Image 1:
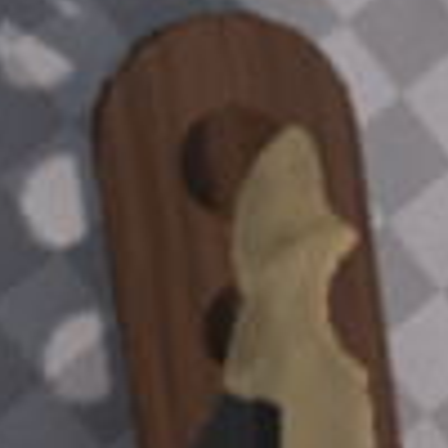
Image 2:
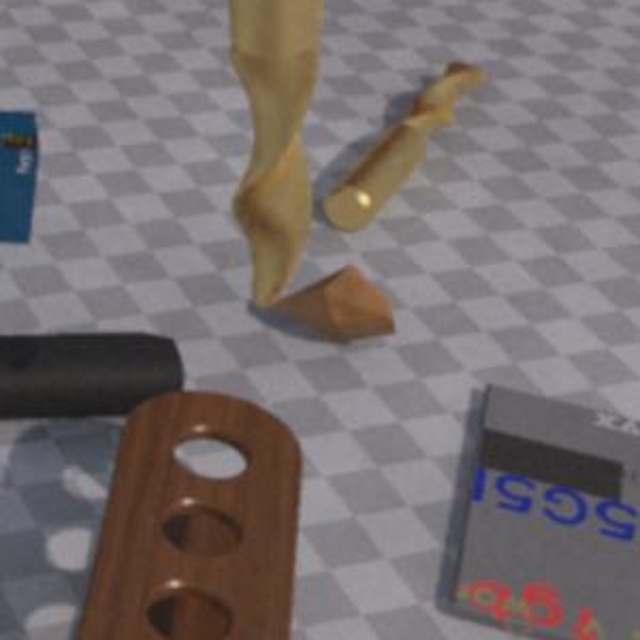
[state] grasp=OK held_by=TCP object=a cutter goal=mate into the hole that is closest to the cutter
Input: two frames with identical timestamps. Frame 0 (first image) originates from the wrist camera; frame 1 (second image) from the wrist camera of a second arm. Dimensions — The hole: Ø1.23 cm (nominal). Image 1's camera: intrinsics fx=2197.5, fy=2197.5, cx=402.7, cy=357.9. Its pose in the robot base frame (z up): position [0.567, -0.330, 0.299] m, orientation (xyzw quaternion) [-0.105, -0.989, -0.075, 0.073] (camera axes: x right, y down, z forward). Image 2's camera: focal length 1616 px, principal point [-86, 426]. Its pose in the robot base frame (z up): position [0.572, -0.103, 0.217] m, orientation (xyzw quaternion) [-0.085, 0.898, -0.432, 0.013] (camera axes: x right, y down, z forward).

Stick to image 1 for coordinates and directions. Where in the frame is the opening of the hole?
[232, 162]
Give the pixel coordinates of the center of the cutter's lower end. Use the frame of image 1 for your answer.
[294, 180]
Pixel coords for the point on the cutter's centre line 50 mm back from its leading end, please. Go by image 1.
[297, 421]
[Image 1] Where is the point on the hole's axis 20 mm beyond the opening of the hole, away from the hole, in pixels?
[248, 171]
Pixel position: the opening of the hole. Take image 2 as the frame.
[211, 451]
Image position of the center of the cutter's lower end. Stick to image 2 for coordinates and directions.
[269, 278]
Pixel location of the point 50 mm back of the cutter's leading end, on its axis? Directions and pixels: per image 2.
[275, 21]
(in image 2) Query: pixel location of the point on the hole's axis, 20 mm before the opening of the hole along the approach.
[232, 353]
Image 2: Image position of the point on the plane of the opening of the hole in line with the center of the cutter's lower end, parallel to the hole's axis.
[229, 457]
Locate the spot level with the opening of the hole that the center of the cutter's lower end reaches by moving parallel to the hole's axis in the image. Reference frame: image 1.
[259, 164]
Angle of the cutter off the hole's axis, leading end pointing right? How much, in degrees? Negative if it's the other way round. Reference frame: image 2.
7
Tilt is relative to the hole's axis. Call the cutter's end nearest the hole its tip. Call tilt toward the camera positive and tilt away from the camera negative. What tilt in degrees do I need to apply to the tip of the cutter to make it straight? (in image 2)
+18°
